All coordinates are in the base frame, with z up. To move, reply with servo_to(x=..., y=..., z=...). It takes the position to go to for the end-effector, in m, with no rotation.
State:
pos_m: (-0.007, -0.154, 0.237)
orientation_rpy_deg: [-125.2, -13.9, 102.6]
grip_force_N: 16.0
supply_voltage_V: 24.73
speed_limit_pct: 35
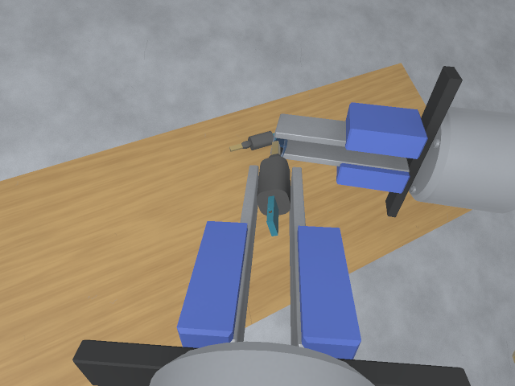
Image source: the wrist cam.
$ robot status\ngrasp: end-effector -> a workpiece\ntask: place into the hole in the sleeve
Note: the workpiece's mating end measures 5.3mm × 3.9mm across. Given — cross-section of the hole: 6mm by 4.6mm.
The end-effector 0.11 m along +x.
servo_to(x=0.103, y=-0.154, z=0.237)
